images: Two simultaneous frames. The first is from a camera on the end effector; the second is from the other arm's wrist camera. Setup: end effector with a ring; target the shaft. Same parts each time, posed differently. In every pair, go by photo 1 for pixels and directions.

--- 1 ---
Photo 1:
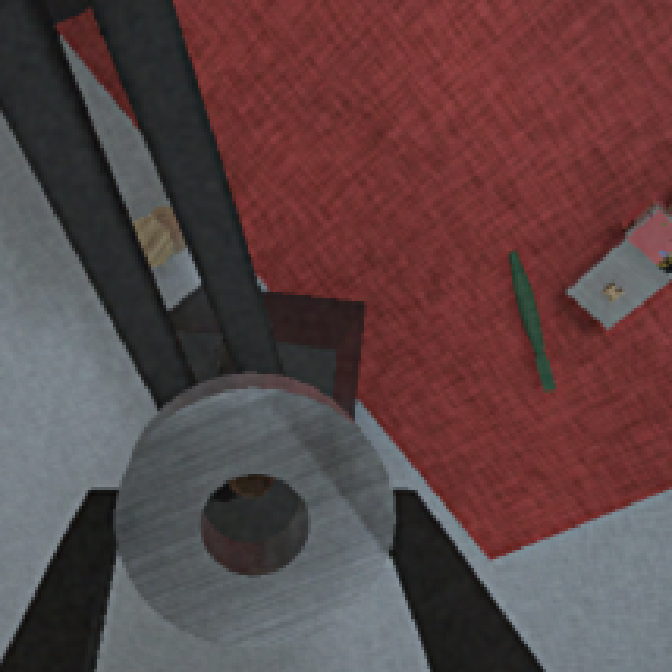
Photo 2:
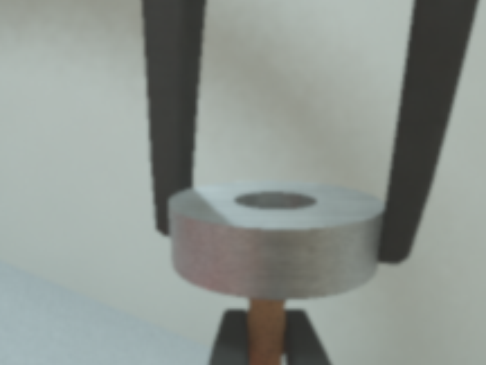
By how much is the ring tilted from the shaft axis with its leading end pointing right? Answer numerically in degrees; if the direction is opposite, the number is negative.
0

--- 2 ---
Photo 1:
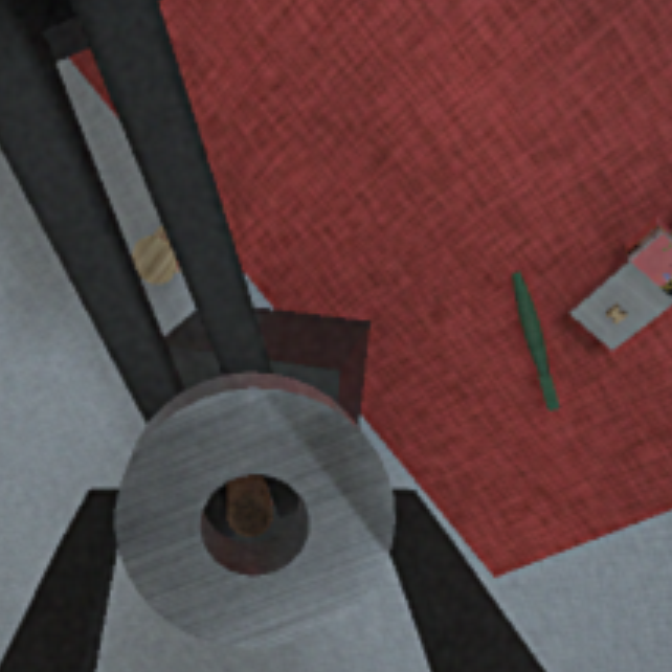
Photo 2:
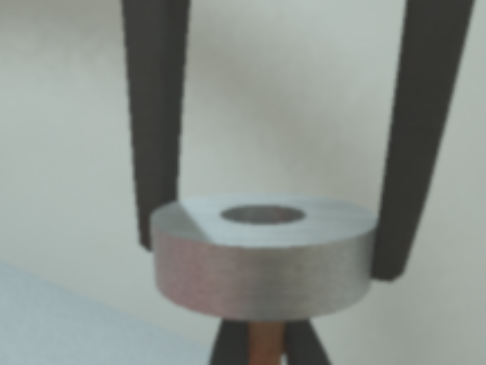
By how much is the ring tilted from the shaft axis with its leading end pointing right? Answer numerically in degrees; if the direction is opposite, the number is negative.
-1

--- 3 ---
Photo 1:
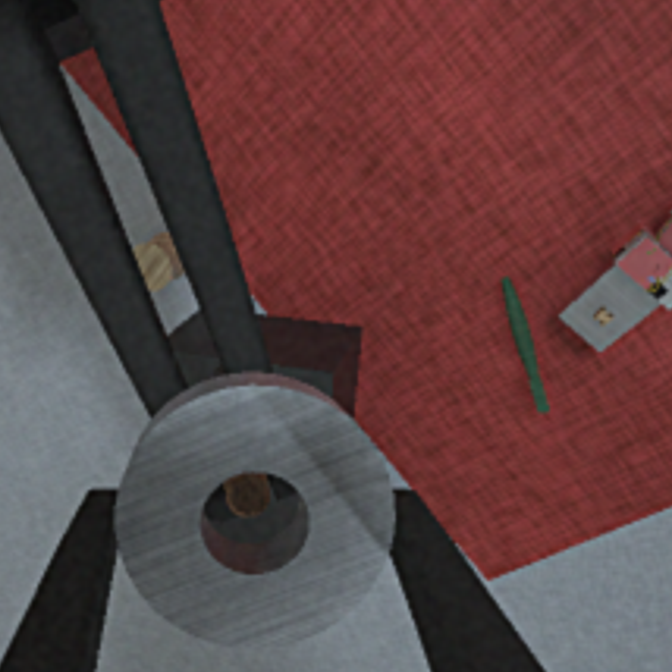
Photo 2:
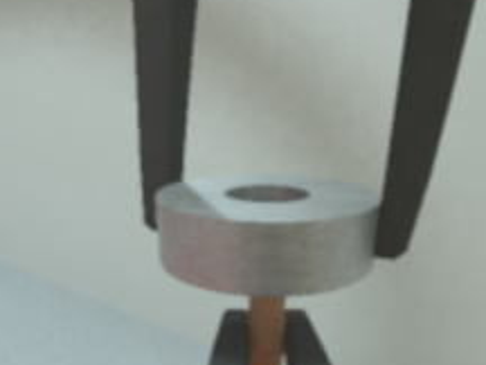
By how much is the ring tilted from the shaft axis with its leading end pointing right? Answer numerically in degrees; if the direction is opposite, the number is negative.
0

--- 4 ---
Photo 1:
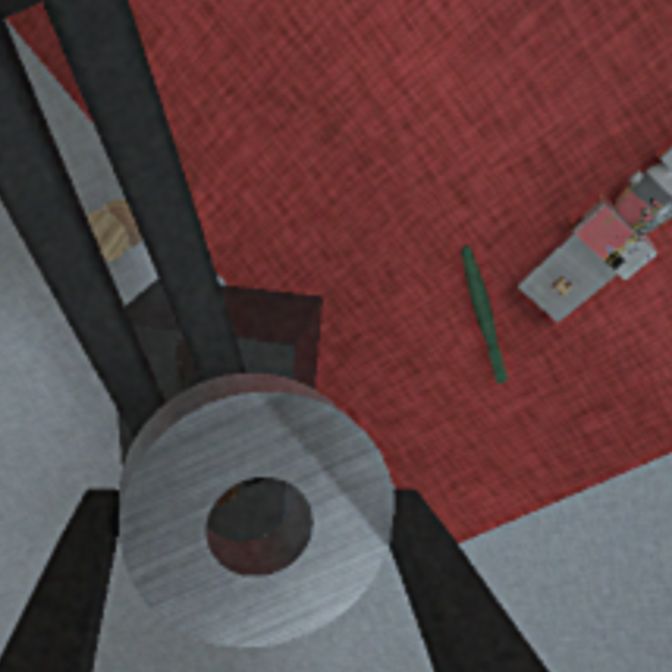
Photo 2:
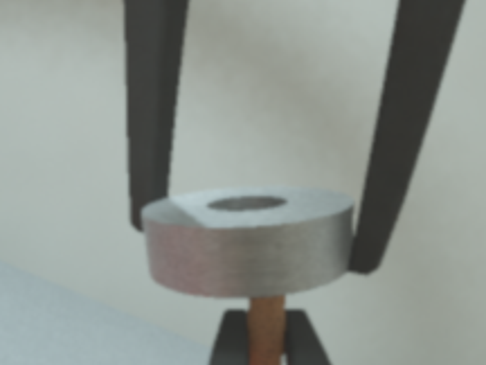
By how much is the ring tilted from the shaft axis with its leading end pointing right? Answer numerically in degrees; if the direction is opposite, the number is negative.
-4

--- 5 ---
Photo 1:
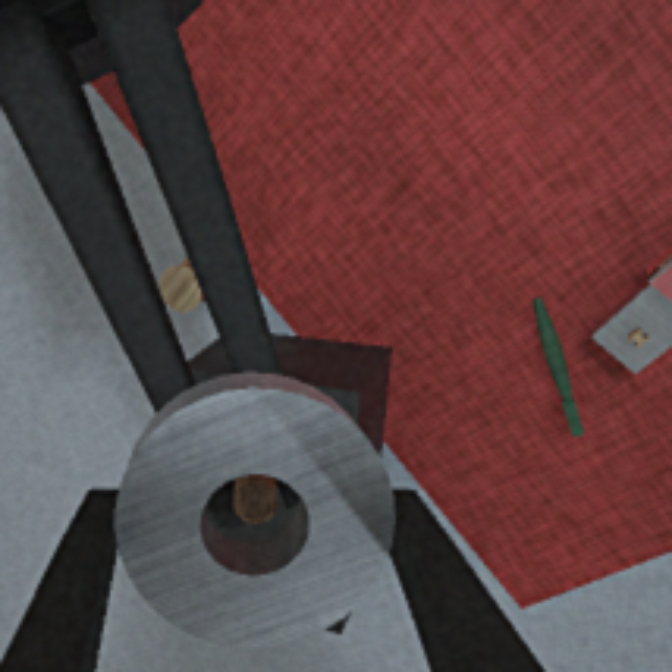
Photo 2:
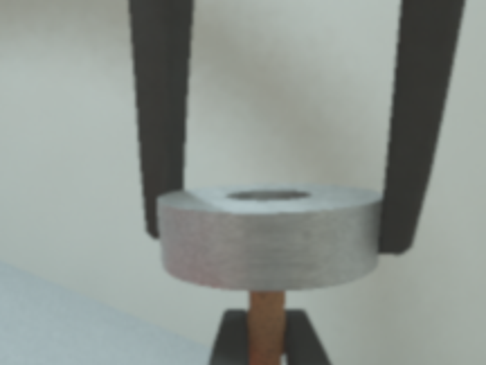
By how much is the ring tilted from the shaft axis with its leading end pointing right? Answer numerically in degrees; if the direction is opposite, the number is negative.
-3

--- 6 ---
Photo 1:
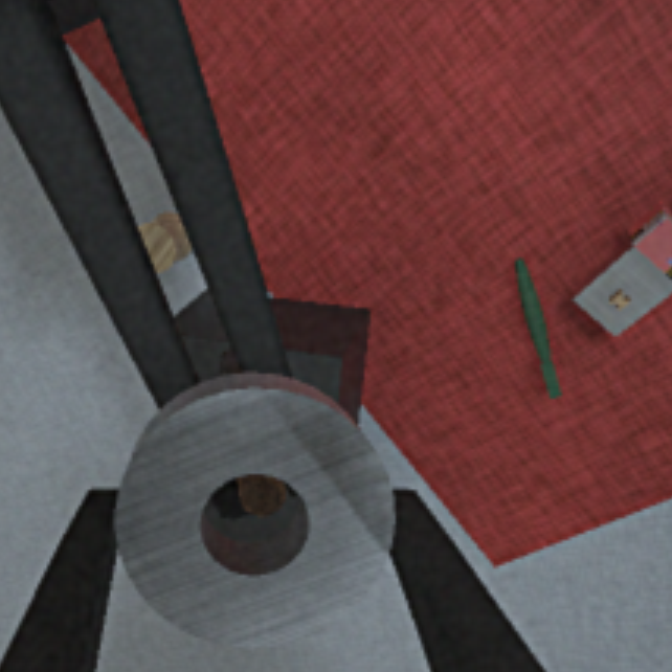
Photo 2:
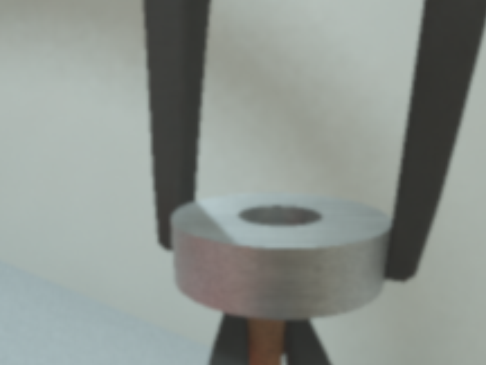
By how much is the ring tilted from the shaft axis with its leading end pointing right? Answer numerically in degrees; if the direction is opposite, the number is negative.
0
